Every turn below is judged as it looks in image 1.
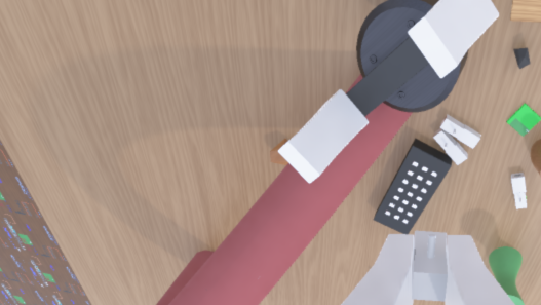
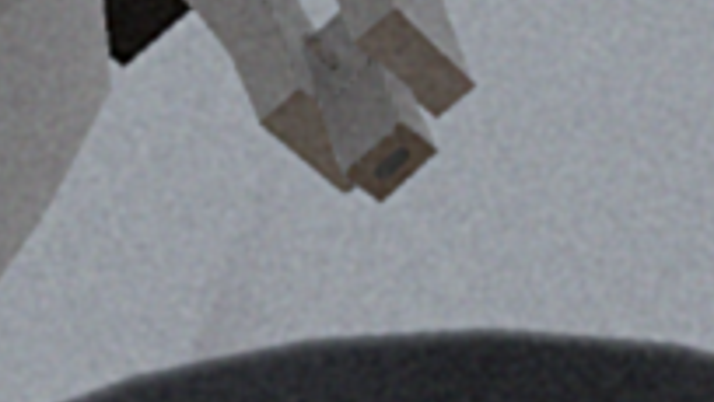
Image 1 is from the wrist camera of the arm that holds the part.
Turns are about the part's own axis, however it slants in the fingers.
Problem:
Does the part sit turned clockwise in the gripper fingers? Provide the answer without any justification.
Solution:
yes
